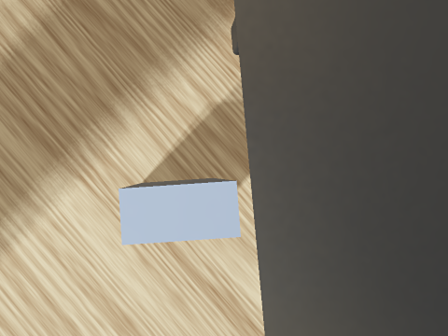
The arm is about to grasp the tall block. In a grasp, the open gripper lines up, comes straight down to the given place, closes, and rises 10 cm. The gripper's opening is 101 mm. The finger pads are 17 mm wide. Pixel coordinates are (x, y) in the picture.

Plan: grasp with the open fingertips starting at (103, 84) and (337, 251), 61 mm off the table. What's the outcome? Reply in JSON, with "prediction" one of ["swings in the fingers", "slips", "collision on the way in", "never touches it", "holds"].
{"prediction": "slips"}
